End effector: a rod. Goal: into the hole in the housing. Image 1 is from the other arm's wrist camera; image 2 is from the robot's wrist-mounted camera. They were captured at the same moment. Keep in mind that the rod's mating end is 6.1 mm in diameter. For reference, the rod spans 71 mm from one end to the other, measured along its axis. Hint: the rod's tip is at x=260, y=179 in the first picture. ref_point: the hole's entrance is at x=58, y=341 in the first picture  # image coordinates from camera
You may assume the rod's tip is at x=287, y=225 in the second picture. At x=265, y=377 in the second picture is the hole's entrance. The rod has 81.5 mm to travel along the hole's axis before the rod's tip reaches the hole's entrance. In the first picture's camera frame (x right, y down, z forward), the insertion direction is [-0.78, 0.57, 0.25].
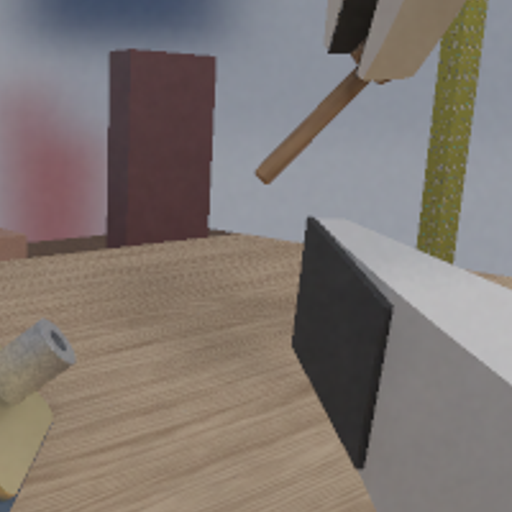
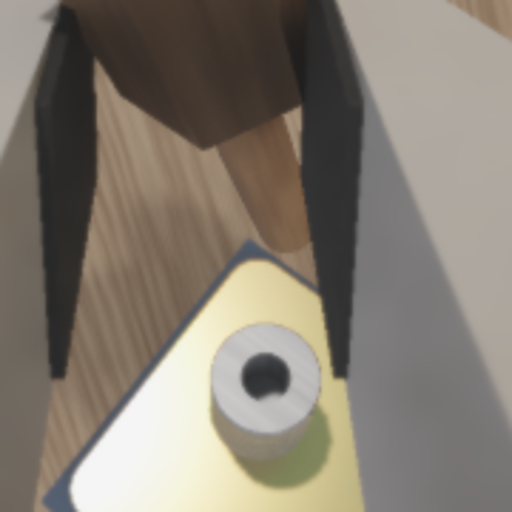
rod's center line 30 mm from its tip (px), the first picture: x=334, y=103
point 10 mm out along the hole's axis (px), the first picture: x=82, y=323
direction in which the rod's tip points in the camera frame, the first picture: [-0.69, 0.71, 0.16]
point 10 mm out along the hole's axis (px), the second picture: x=269, y=362
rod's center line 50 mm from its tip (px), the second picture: x=200, y=13
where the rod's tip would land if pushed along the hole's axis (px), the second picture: x=255, y=396
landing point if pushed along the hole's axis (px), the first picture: x=51, y=333

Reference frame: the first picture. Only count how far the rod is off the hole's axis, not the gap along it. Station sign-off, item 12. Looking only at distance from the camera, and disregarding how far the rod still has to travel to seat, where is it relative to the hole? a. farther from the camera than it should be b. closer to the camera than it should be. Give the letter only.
b

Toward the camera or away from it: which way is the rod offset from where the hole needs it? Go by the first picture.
Toward

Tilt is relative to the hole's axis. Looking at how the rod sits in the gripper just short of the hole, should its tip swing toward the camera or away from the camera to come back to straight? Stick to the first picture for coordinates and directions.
Its tip should swing 5° away from the camera.

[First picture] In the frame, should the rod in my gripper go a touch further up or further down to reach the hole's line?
down

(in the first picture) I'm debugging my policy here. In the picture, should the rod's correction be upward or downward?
Downward

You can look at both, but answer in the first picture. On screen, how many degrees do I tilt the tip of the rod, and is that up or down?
9°, up

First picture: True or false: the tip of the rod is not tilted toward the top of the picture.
True
